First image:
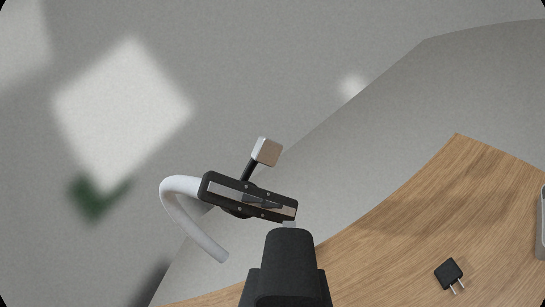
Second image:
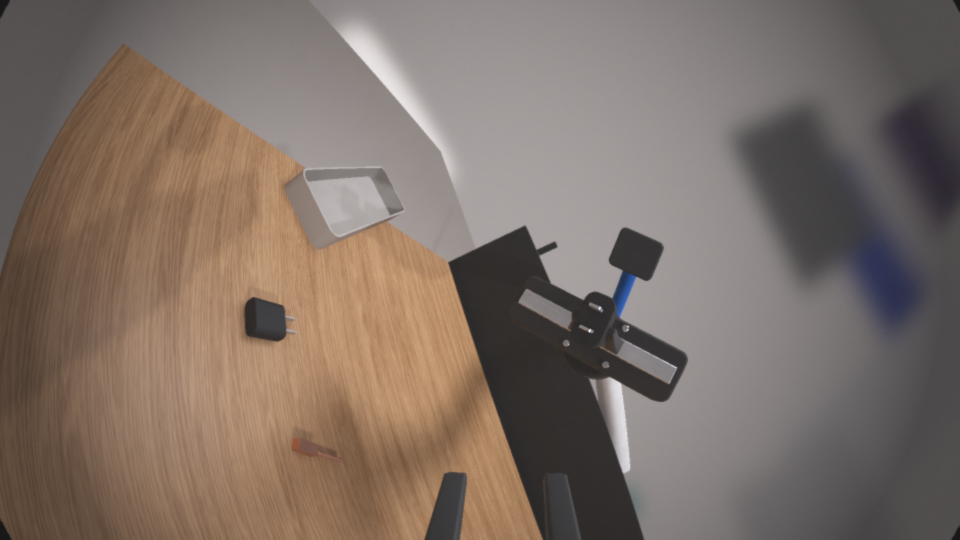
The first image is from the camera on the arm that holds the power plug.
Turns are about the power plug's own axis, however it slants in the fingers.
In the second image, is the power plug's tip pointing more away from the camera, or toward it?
toward
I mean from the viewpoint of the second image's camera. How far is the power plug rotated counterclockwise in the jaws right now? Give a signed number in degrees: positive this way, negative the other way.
3.5
